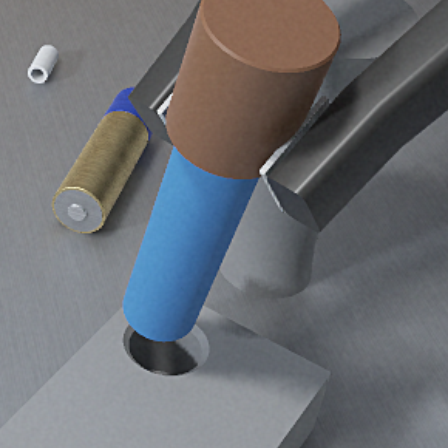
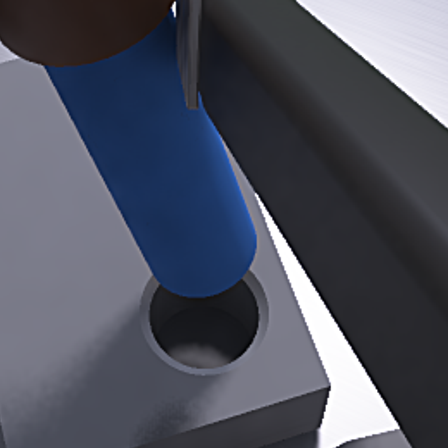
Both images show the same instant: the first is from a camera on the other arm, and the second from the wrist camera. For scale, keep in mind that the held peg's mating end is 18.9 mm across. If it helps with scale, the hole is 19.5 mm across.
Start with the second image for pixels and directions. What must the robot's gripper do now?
Swing the held peg's tail end 13 degrees to the right and 4 degrees nearer to the camera, pivoting on its tip. Shift the held peg 4.9 mm nearer to the camera. Then push it straight in.
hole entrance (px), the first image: x=166, y=343
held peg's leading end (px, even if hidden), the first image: x=158, y=313
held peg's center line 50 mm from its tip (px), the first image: x=204, y=191
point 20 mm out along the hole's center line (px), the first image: x=176, y=288
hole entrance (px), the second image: x=204, y=311
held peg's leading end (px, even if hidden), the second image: x=204, y=251
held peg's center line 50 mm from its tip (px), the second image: x=126, y=78
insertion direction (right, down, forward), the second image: [0.05, 0.60, 0.80]
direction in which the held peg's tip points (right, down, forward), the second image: [0.26, 0.64, 0.72]
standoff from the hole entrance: 13.9 mm
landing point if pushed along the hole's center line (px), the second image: x=203, y=284
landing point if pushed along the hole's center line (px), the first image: x=151, y=350

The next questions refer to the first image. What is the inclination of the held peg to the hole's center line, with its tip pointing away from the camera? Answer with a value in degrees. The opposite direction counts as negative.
12

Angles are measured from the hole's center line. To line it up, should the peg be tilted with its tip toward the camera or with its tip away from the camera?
Tilt it 12° with its tip toward the camera.
